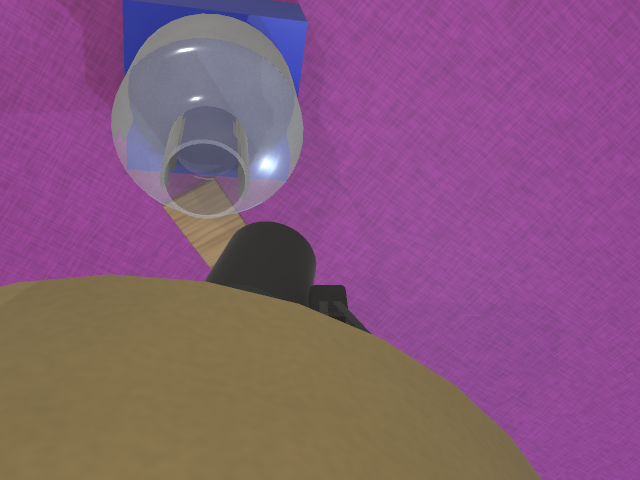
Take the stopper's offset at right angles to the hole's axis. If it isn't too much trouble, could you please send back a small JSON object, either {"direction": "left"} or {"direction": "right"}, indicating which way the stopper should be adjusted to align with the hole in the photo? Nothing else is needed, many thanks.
{"direction": "left"}

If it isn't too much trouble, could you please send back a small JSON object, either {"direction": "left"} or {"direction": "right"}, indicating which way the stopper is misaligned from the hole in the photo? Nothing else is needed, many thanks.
{"direction": "right"}

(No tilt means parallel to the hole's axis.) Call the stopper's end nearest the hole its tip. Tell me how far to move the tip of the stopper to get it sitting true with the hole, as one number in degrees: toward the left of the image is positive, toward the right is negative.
15°
